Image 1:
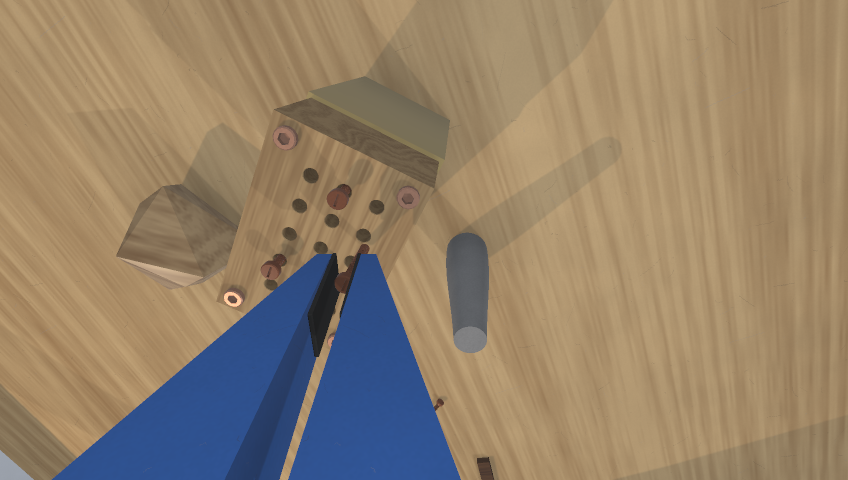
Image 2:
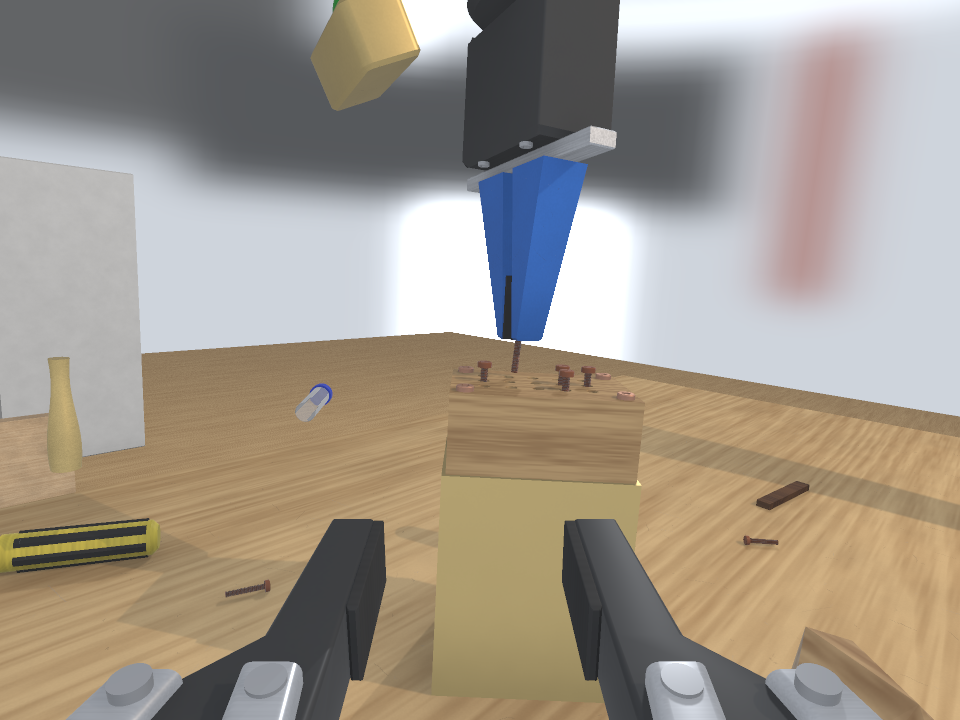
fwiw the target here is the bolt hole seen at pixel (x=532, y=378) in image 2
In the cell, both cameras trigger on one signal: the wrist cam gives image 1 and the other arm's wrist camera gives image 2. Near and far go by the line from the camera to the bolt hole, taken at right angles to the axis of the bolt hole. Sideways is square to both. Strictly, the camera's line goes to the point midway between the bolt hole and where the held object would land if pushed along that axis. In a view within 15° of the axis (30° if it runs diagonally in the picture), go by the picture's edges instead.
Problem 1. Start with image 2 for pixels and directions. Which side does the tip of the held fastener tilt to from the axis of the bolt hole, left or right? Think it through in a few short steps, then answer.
Tip at [514, 372]
10 mm back along its center line: [517, 348]
If it were straight, that would be at [515, 348]
The difference has a component of 1.6 px right
At about 2.42 px/mm, that's 1.6 / 2.42 = 0.7 mm
Its back end leans asin(0.7 / 10) = 4° that way, so its tip points left
Answer: left
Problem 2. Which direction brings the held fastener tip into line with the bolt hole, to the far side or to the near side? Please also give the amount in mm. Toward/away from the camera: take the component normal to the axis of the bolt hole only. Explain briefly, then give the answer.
Image 2: tip at [514, 372], bolt hole at [532, 378]
Image 1: tip at [365, 247], bolt hole at [351, 262]
Let g be the gap along the axis, d the offset away from image 2's camera, and s the offset to the right in image 2
s ≈ -7.9 mm
In image 2 it looks 1.9 mm out along the axis: 0.98 g + 0.19 d = 1.9
In image 1 it looks 1.8 mm across the axis (right is positive): 1.0 d - 0.07 s = 1.8
Solving: g = 1.7 mm, d = 1.2 mm
Answer: 1.2 mm to the near side
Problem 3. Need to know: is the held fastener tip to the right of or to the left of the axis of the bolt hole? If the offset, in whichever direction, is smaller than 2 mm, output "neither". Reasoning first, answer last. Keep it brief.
Tip at [514, 372], bolt hole at [532, 378]
Gap along the axis ≈ 1.7 mm
Pushed straight in, it lands at [513, 376]
Its miss has a component of 18.9 px left
Scale that way ≈ 2.41 px/mm
Offset = 18.9 / 2.41 = 7.8 mm
Answer: left
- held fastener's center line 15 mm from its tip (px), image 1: [350, 274]
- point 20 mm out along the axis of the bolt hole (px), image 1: [333, 297]
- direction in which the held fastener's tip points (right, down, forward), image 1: [0.13, -0.46, 0.88]
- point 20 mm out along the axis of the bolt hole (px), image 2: [536, 330]
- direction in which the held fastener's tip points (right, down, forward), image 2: [-0.12, 0.97, 0.20]
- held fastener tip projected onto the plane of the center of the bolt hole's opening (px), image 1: [366, 245]
